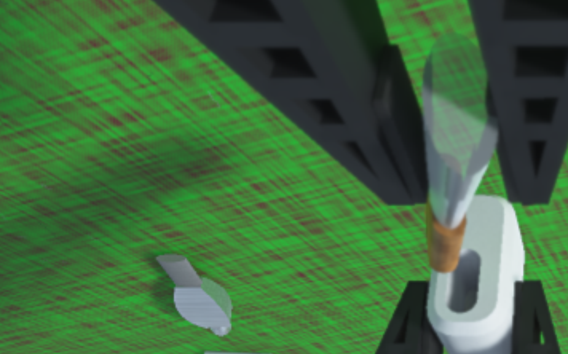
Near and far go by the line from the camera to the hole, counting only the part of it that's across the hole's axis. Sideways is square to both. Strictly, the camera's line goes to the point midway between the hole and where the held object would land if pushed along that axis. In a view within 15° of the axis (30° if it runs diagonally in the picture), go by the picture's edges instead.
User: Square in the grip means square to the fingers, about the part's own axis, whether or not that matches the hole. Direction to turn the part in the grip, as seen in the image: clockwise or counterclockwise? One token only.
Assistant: clockwise

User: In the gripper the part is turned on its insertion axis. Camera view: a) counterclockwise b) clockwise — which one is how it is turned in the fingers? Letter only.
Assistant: a

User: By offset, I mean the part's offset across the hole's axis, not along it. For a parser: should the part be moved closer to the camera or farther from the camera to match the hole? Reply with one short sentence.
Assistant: It should be moved farther from the camera.

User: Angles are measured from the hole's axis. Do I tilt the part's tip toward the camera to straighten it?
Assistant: Yes.

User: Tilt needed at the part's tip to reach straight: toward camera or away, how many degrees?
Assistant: Toward, 18°

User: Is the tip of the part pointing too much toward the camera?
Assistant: No

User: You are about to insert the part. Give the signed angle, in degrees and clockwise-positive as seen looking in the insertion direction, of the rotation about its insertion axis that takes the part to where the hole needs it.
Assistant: +9°

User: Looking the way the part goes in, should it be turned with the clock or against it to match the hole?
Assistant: With it

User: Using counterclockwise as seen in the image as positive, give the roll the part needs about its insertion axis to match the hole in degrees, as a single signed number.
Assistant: -9

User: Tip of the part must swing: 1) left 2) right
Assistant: 2

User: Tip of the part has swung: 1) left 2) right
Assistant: 1

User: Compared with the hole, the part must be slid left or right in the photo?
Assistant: Right

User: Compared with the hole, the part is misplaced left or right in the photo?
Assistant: Left

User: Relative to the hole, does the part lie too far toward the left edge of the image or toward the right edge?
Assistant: It lies too far toward the left edge.
